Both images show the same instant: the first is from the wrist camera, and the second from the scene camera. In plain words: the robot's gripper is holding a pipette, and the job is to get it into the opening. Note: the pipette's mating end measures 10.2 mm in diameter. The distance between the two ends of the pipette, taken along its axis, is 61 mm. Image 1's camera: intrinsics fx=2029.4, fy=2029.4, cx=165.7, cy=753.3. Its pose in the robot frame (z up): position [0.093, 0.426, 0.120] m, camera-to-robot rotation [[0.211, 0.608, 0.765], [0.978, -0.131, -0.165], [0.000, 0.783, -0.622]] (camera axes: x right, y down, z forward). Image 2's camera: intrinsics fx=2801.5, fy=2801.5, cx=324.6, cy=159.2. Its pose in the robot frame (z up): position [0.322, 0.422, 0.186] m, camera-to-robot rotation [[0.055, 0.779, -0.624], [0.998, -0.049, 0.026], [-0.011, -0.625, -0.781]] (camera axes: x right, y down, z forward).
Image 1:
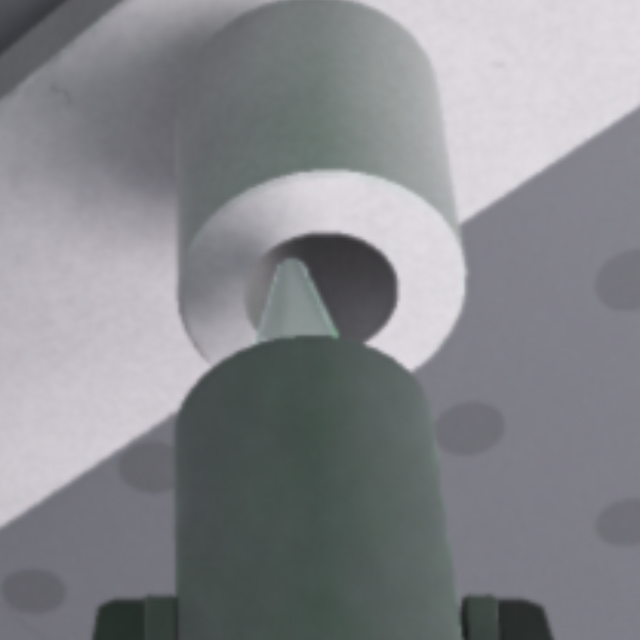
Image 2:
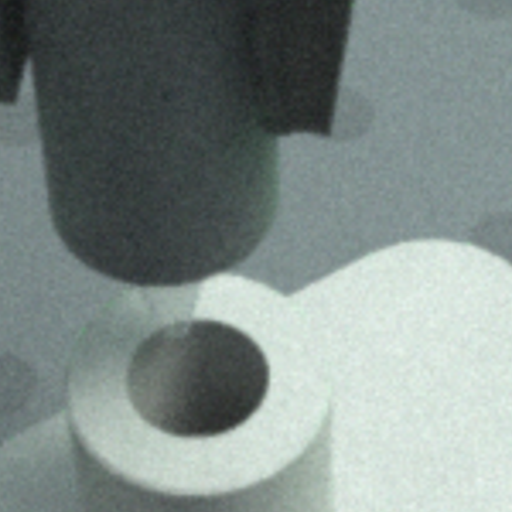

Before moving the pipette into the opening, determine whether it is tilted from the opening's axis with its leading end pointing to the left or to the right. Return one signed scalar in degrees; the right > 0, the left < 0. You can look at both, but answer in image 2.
0
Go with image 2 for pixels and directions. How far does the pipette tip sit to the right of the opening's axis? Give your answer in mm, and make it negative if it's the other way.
-1.5
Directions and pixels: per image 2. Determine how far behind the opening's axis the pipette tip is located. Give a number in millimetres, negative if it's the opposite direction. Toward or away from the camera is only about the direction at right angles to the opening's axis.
4.1
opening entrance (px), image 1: (321, 295)
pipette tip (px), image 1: (290, 269)
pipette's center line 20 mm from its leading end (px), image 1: (304, 454)
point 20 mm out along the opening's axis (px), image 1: (334, 478)
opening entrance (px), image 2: (197, 377)
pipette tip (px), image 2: (174, 329)
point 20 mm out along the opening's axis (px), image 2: (185, 230)
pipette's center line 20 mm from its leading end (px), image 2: (163, 179)
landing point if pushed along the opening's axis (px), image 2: (175, 339)
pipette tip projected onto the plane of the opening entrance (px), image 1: (290, 257)
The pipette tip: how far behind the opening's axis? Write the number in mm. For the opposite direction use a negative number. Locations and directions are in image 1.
-3.8
